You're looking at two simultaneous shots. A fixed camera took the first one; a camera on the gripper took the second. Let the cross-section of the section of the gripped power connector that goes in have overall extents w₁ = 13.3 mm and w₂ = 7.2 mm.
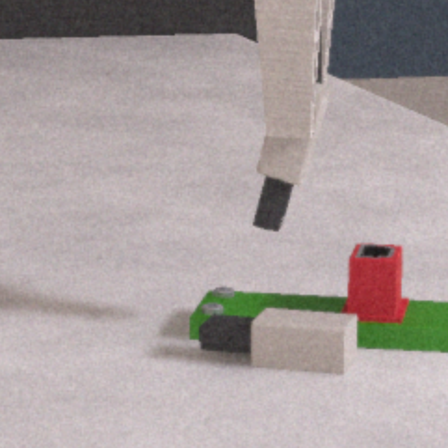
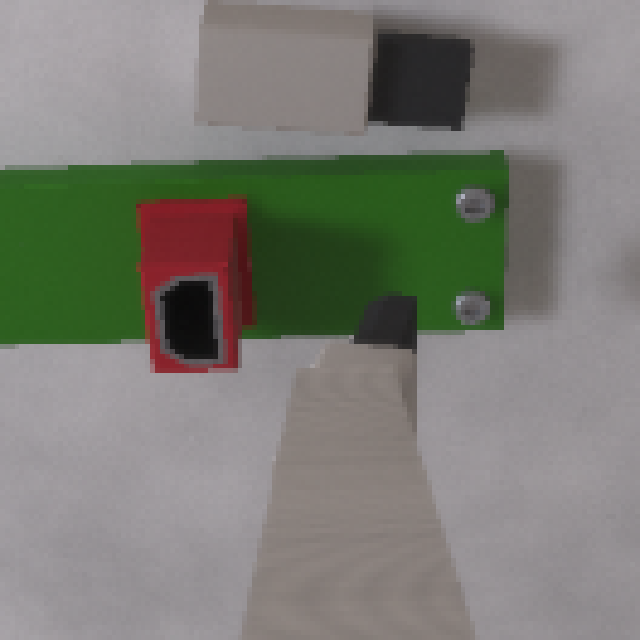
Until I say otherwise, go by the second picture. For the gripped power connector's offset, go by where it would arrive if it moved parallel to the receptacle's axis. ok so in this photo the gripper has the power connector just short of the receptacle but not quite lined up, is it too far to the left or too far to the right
too far to the right
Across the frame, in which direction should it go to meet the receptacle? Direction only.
left
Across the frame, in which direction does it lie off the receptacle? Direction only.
right
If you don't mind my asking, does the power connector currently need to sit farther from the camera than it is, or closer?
farther
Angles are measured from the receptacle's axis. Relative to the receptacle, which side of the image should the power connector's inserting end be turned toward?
Left
